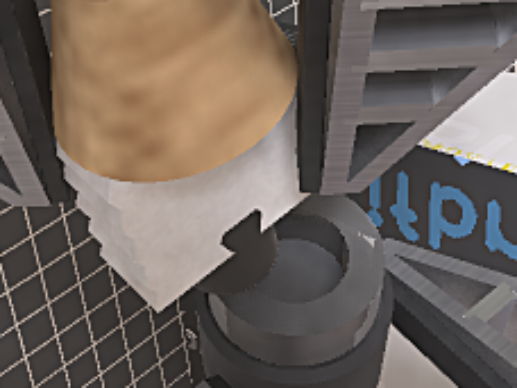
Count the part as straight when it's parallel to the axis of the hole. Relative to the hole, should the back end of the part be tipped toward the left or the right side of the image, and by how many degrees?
Toward the right side, 10 degrees

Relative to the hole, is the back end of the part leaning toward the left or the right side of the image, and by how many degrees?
Toward the left side, 10 degrees

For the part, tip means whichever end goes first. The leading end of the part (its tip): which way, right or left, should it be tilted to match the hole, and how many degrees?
Left, 10°

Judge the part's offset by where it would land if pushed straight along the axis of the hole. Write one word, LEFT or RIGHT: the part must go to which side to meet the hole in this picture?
RIGHT

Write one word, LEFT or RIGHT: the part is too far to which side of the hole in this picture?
LEFT

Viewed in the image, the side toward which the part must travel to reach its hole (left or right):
Right

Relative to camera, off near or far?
Near

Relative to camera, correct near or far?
Far

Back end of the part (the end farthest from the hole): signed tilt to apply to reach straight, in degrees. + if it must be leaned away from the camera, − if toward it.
-7°
